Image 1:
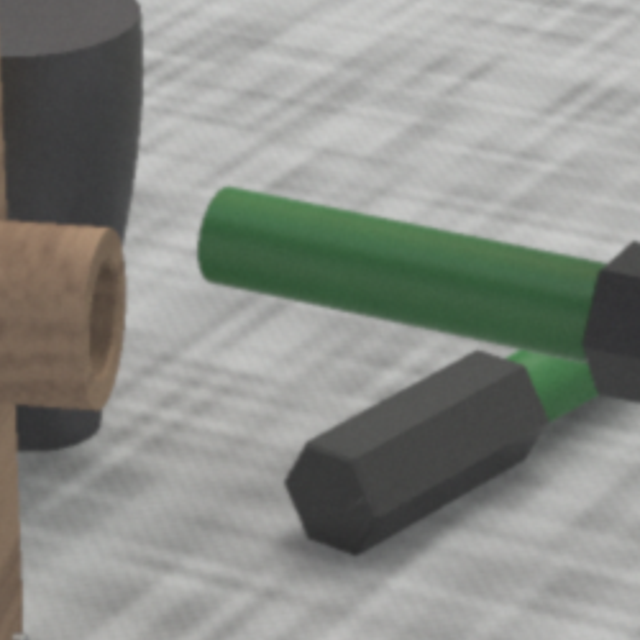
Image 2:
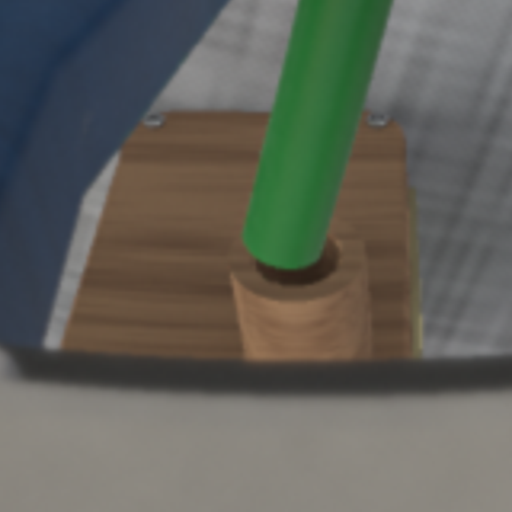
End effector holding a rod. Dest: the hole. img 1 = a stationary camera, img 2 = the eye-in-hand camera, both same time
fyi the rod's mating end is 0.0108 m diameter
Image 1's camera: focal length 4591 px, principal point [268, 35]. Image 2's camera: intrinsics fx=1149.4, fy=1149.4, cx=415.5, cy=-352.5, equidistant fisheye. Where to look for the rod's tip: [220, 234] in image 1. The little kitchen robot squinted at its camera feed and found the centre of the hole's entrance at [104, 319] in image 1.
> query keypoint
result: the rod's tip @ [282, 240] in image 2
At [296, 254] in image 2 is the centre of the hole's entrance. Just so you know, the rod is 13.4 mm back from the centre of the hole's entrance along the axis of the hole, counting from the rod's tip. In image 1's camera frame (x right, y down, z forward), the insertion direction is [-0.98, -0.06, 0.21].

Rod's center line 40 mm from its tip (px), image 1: [556, 304]
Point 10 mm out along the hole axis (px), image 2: [290, 205]
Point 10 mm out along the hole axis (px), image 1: [192, 325]
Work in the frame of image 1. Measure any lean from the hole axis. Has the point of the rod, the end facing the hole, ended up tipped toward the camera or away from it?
Away from it
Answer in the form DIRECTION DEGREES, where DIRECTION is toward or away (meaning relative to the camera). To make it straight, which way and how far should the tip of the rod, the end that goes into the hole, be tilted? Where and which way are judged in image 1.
toward 14
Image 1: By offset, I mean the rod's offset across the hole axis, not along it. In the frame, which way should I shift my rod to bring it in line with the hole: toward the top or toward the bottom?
bottom
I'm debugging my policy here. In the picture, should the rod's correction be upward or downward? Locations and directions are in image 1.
Downward
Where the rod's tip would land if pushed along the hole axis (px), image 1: [101, 226]
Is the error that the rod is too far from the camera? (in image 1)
No
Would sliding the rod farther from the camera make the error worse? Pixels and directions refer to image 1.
No
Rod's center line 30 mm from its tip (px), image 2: [329, 63]
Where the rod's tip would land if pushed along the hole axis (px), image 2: [291, 307]
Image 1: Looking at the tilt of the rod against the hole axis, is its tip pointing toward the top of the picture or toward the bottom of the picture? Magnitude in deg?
Up, 7 degrees
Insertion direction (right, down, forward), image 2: [0.03, 0.97, 0.24]
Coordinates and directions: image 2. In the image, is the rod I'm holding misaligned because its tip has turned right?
No
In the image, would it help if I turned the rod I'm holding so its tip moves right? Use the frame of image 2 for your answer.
Yes
